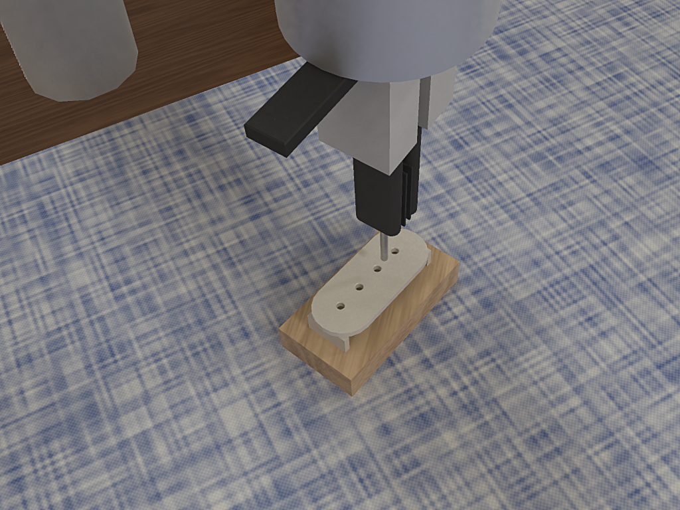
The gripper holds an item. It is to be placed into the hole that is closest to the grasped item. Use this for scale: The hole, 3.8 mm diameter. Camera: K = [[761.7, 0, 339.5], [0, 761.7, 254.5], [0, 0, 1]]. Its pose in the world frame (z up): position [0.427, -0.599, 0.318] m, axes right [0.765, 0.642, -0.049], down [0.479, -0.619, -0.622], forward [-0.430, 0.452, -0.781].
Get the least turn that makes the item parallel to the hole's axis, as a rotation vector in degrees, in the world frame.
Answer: [-4, -4, 0]
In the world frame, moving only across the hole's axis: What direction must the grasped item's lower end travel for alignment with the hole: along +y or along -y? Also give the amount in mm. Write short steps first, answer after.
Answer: Move right ≈ -3.4 mm, along [0.78, 0.62, 0.00]
Move to the far side ≈ 2.6 mm, along [-0.62, 0.78, 0.00]
y: -3.4 × 0.62 + 2.6 × 0.78 = -0.1 mm
Answer: -y, 0.1 mm
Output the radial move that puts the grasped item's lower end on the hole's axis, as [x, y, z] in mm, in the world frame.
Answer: [-4.3, 0.0, 0.0]
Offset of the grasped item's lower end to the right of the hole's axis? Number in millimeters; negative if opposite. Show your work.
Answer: Leading end at (384, 258), hole at (377, 268)
Gap along the axis ≈ 10.9 mm
Pushed straight in, it lands at (384, 272)
Its miss has a component of 7.1 px right
Scale that way ≈ 2.1 px/mm
Offset = 7.1 / 2.1 = 3.4 mm
Answer: 3.4
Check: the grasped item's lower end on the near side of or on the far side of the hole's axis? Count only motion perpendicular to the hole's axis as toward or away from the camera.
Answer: near side
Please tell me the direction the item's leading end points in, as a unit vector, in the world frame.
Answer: [-0.06, 0.08, -1.00]
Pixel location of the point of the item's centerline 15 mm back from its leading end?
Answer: (384, 240)
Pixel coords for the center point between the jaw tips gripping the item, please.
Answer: (386, 212)
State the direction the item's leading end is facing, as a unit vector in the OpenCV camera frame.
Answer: [0.05, 0.54, 0.84]
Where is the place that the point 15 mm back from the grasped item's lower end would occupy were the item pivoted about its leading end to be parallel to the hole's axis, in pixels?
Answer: (384, 237)
